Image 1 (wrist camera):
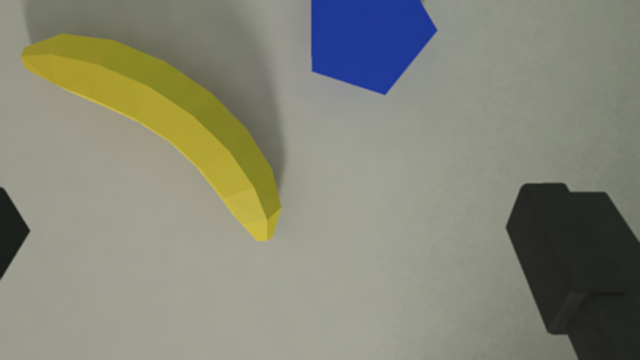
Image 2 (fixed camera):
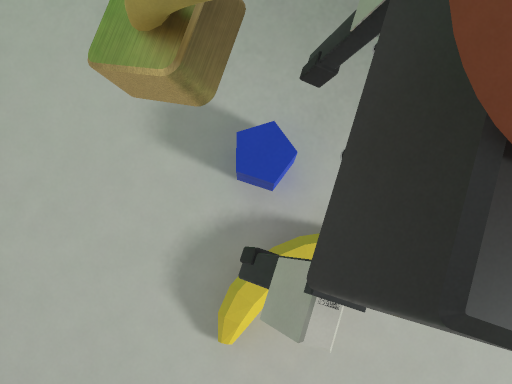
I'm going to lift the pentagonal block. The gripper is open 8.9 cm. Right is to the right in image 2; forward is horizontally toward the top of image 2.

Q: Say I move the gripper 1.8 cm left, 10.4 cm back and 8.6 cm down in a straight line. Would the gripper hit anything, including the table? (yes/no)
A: no
